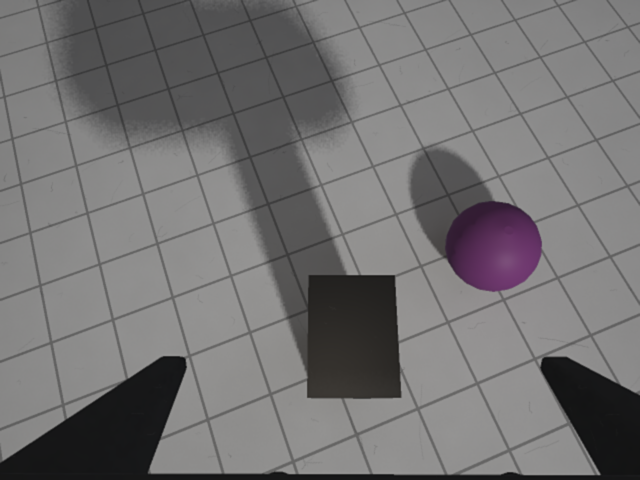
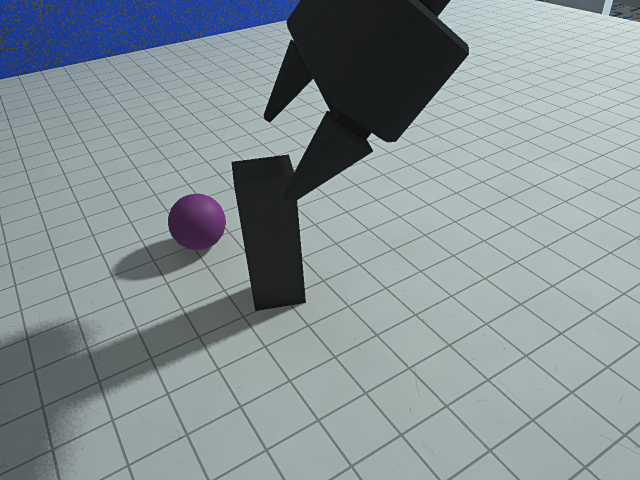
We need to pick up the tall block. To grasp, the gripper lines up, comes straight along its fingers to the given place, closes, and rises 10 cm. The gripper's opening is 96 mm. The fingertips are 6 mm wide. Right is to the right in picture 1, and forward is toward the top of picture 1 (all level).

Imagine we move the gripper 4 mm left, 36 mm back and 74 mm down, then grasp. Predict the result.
The fingers miss it, and close on air.

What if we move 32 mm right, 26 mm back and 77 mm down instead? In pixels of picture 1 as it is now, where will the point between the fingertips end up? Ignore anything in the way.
(427, 443)

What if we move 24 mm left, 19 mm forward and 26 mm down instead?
(284, 310)

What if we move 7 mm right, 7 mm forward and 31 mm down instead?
(375, 348)

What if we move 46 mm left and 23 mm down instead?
(212, 368)

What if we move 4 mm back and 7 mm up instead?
(365, 379)

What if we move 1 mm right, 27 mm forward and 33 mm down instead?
(355, 293)

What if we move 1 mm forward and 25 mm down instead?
(356, 366)
